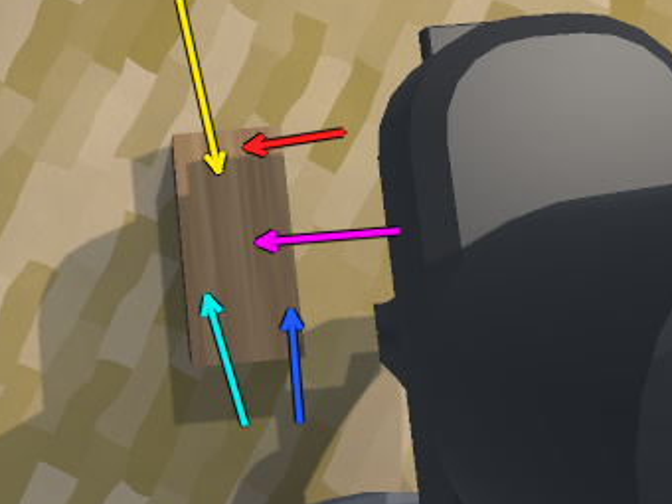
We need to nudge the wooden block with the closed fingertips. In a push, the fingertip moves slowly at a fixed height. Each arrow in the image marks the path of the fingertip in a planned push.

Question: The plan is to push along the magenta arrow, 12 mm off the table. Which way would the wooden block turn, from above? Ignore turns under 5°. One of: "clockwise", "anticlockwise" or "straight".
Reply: straight
